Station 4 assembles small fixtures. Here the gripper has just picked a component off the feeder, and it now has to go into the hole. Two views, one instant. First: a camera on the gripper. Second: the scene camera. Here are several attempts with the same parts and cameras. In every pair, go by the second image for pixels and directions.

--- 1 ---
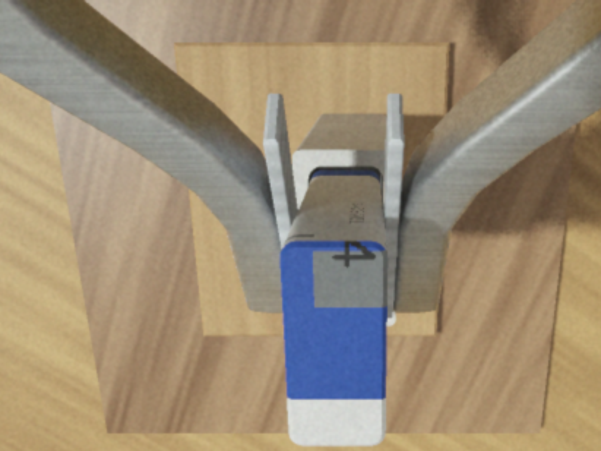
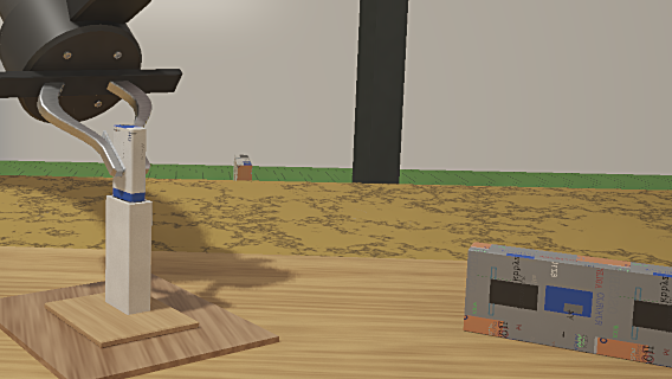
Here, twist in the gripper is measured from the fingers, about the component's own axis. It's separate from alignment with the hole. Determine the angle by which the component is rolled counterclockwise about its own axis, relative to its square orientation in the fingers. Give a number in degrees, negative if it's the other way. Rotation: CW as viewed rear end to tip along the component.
0
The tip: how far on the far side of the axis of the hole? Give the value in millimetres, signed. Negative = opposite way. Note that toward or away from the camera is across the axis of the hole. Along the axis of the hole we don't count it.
0
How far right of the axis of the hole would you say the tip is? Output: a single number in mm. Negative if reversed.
0
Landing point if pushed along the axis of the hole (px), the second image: (128, 198)
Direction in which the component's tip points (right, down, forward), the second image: [-0.02, 0.99, 0.12]

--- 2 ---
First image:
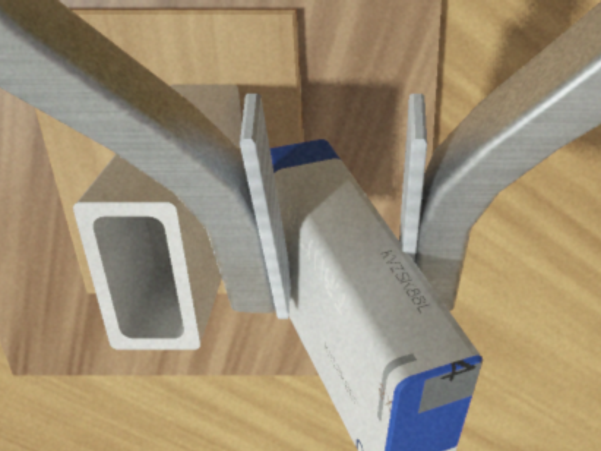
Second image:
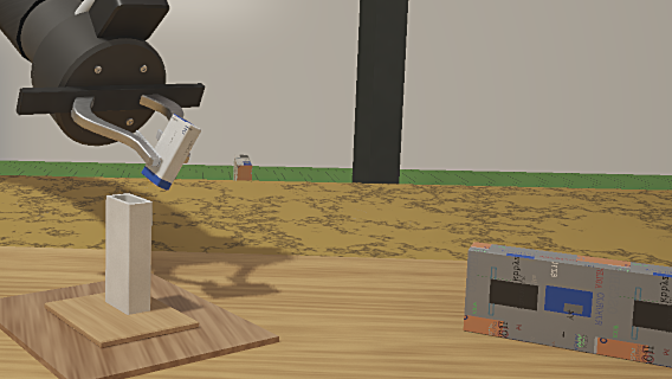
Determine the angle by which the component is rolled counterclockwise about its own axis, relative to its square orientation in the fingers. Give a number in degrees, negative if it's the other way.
-4
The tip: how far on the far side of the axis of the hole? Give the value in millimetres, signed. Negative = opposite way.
26
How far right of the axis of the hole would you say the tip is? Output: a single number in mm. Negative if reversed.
15
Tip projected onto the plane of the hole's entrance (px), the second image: (154, 190)
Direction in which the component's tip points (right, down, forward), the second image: [-0.48, 0.87, 0.08]

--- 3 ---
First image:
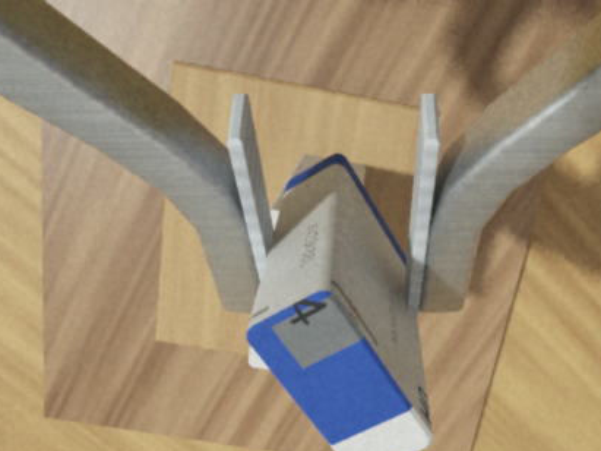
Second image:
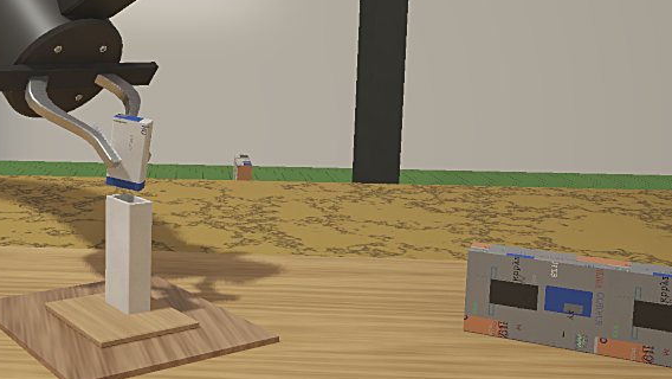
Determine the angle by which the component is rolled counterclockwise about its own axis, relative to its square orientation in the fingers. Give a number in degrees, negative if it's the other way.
30
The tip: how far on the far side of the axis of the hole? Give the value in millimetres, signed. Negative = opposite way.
15
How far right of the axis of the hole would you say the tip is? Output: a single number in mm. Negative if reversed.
-2
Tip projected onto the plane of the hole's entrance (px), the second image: (124, 193)
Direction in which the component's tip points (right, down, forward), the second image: [-0.13, 0.96, 0.24]

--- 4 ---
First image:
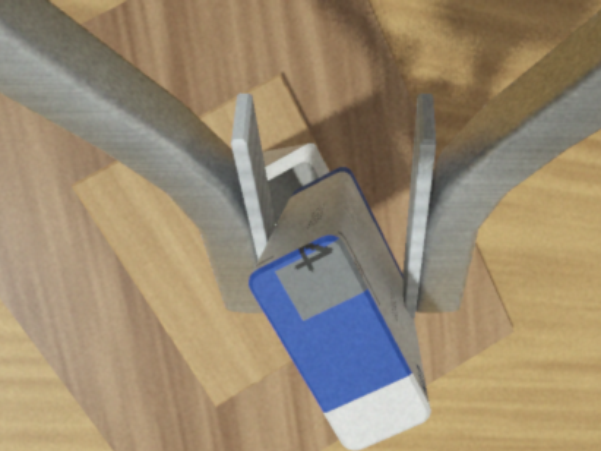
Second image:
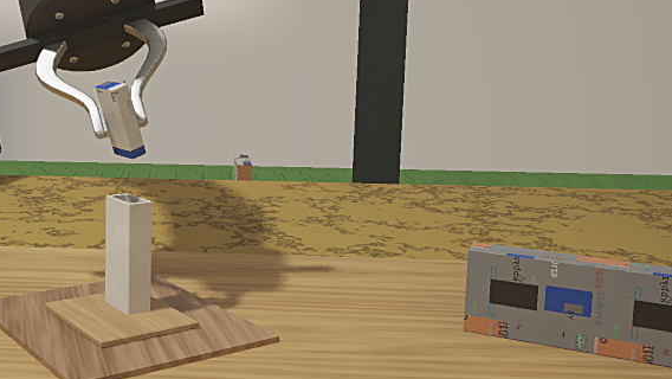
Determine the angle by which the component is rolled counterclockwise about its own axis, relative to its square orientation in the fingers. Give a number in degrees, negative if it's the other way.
27
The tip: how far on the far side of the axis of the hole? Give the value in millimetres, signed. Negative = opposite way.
0
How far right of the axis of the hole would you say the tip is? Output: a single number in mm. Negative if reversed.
0
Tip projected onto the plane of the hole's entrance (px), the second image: (129, 198)
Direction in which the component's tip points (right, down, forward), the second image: [0.25, 0.92, 0.29]

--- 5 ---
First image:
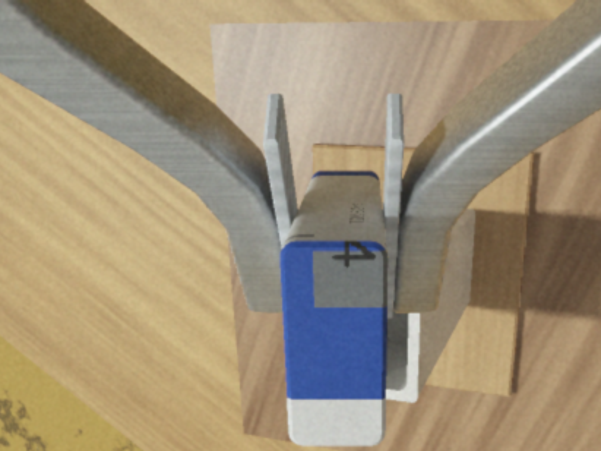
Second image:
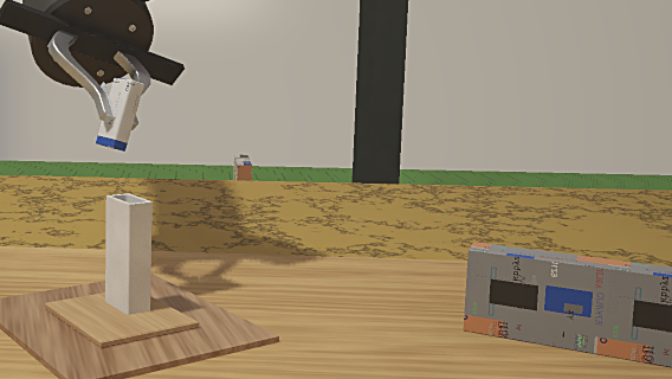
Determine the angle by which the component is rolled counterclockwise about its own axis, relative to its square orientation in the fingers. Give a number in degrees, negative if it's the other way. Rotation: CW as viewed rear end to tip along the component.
0
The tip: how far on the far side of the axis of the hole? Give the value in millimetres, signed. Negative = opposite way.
23
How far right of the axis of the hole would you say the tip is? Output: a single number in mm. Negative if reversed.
-11
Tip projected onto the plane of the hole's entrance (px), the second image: (109, 190)
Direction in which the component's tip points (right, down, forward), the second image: [-0.27, 0.96, -0.05]
